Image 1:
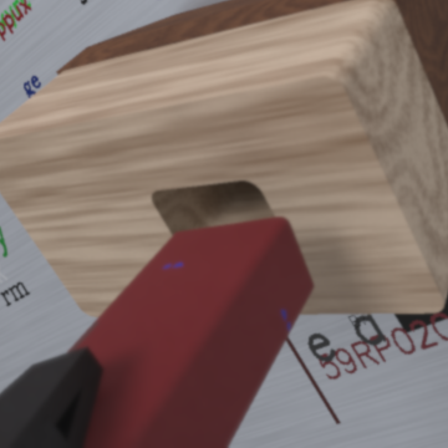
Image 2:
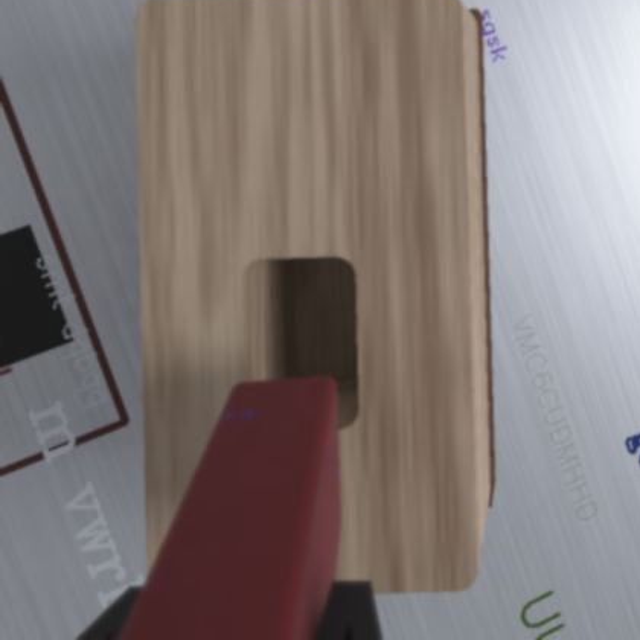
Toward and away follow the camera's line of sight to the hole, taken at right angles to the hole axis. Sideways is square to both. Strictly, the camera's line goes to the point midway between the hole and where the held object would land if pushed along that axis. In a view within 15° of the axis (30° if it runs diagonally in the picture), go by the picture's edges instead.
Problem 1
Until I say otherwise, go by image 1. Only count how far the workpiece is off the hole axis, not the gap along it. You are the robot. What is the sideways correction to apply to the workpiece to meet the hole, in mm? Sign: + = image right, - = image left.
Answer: -8 mm

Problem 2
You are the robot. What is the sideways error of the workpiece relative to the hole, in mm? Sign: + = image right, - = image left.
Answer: +8 mm

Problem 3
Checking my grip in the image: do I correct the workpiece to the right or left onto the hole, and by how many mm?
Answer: Left, 8 mm

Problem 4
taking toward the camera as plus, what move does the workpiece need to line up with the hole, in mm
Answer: -12 mm

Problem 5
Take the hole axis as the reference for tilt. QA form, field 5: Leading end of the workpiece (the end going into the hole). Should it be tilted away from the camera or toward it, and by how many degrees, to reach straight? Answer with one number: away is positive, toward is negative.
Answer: -11°
